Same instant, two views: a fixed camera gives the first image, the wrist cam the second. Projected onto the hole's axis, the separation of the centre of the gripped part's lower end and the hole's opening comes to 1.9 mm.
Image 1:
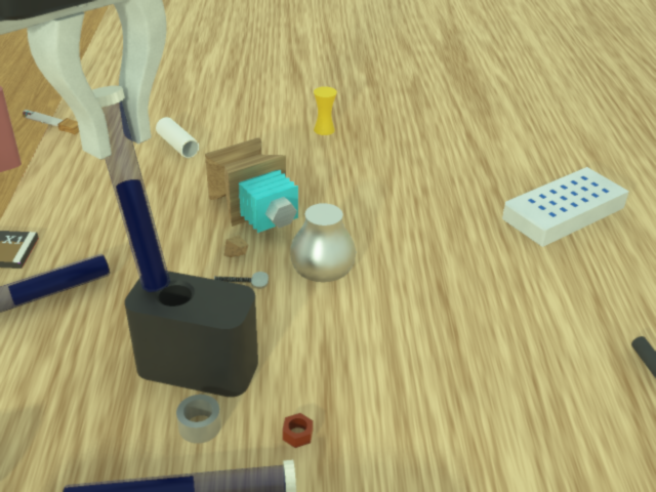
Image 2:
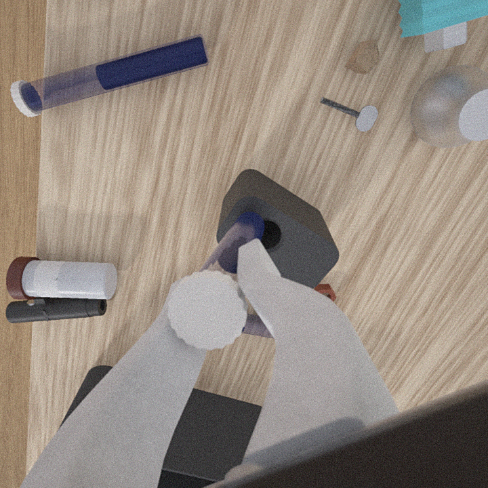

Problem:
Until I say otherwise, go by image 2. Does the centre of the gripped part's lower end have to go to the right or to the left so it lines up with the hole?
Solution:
Right
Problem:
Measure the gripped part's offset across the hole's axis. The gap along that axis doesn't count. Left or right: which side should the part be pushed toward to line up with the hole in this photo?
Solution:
right
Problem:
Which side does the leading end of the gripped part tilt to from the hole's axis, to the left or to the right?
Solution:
Right
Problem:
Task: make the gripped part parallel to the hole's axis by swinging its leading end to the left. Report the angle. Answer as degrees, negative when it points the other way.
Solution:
5
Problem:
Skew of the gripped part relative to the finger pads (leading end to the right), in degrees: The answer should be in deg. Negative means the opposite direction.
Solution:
1
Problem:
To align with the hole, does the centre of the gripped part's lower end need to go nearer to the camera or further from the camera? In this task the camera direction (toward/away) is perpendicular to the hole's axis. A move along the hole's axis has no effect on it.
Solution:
Further
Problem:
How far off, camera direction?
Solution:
8 mm too close to the camera.
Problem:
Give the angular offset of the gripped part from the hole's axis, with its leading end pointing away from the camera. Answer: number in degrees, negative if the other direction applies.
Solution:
13
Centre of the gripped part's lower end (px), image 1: [156, 285]
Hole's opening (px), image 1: [174, 293]
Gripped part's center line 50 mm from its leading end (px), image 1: [134, 207]
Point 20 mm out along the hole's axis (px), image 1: [171, 266]
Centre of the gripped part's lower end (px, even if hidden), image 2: [250, 225]
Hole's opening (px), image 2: [265, 236]
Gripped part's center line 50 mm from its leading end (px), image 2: [238, 248]
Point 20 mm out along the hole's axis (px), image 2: [266, 253]
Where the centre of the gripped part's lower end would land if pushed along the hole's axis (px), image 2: [250, 224]
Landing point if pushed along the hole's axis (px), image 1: [157, 287]
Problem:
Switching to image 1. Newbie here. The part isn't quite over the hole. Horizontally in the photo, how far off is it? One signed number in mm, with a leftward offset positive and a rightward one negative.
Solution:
+9 mm
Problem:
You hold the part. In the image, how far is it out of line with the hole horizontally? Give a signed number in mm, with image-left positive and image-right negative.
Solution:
+9 mm
